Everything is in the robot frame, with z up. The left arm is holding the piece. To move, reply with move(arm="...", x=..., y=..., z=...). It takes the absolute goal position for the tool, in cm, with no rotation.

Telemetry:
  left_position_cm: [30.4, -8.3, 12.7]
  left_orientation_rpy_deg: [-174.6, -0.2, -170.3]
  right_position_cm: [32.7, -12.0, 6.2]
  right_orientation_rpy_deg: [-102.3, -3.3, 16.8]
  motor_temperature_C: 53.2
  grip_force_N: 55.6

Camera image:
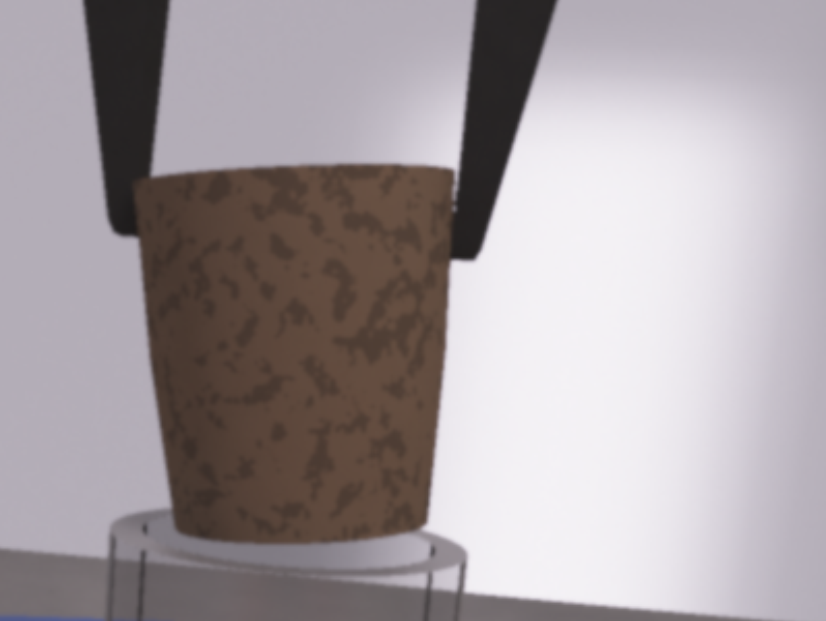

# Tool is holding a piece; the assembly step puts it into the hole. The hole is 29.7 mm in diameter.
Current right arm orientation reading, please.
[-102.3, -3.3, 16.8]

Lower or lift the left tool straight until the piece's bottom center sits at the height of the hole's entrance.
move(arm="left", x=30.4, y=-8.3, z=12.6)
